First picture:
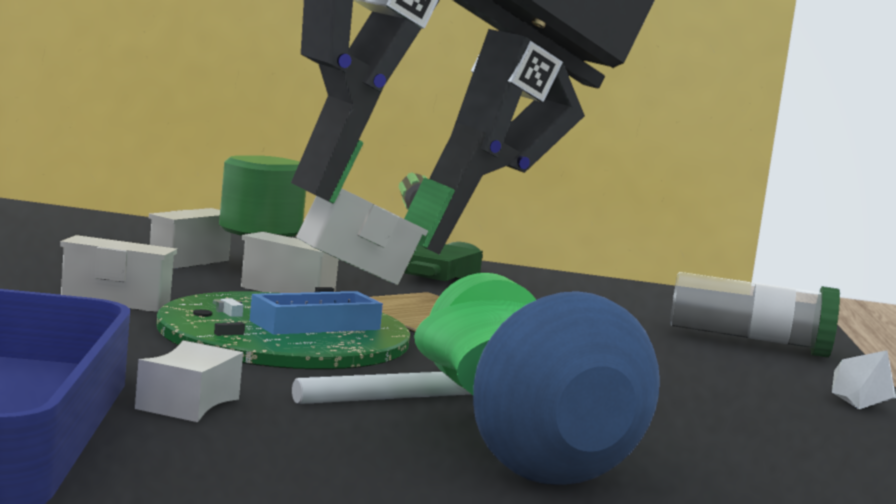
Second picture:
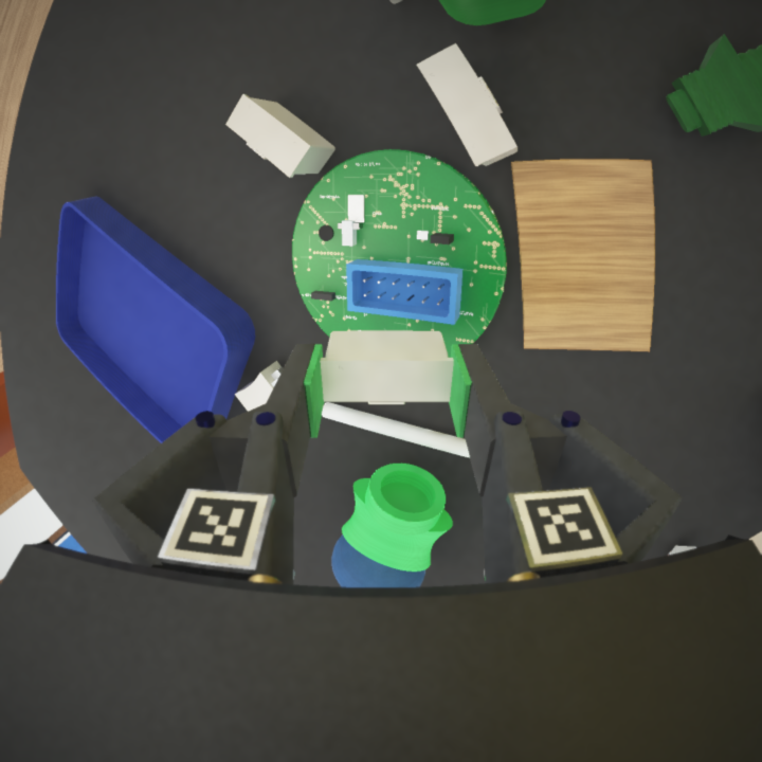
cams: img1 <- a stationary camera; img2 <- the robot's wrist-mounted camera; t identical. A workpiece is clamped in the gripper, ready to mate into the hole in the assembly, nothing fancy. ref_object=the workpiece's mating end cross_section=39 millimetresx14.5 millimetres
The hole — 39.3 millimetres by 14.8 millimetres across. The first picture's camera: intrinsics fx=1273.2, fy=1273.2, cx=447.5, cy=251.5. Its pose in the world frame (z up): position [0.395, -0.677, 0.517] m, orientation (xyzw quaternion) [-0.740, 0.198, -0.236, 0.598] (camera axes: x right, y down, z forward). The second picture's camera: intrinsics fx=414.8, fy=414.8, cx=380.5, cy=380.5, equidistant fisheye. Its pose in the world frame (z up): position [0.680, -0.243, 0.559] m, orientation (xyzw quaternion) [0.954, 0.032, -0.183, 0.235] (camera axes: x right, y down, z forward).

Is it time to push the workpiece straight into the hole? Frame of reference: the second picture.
Not yet. Tilt the workpiece's rear end 21.3 deg to the left and 3.5 deg toward the top of the picture, pivoting on its leading end. Shift the workpiece 1 mm to the left and 16 mm toward the top of the picture. Then push it straight in.
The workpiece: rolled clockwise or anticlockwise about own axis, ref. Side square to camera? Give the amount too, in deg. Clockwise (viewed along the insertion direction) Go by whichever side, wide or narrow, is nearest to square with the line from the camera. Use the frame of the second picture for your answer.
clockwise, 1.6 deg
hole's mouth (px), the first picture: [318, 298]
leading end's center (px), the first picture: [347, 261]
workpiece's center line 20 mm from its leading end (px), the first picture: [372, 211]
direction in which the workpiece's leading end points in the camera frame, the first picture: [-0.44, 0.90, 0.00]
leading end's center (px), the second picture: [386, 349]
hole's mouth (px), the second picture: [399, 292]
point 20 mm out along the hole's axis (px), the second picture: [379, 307]
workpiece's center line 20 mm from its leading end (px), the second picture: [386, 377]
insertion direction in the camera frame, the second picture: [0.36, -0.44, 0.82]
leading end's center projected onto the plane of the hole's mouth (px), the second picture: [401, 332]
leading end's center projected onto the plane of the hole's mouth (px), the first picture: [342, 309]
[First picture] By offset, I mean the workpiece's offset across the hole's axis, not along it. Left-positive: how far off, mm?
-9 mm
